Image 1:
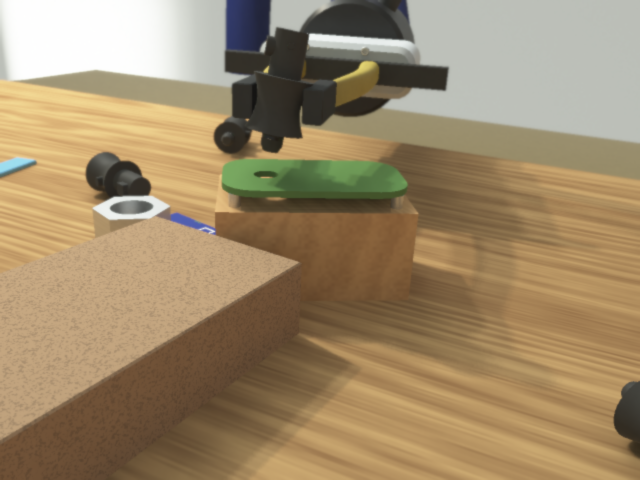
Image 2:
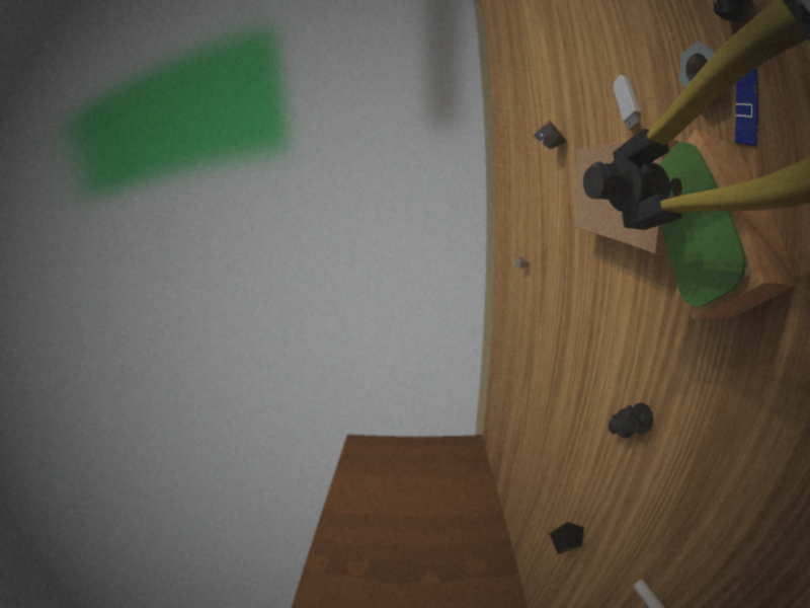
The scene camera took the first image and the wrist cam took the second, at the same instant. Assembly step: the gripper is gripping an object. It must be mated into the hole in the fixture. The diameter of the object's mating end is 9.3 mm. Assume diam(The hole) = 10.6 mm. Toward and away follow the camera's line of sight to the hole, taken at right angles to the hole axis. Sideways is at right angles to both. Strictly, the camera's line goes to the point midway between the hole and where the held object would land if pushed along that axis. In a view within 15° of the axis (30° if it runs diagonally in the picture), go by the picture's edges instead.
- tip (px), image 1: (270, 151)
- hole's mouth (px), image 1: (266, 174)
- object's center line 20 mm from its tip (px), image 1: (279, 103)
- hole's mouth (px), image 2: (675, 187)
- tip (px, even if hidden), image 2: (661, 188)
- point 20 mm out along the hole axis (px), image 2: (648, 181)
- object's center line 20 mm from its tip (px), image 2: (636, 186)
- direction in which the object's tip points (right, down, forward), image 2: [0.99, -0.14, 0.10]
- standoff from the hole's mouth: 10 mm
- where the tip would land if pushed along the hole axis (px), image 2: (675, 191)
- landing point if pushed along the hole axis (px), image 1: (269, 175)

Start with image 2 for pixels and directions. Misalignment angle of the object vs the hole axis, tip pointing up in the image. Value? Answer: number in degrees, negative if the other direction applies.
3

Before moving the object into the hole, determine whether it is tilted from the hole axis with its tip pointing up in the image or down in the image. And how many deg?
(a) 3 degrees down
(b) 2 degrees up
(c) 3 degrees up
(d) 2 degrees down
c

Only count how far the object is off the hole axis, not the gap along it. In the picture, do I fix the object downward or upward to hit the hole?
Fix it upward in the picture.

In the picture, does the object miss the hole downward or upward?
It misses downward in the picture.

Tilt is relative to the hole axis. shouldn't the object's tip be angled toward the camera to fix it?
yes
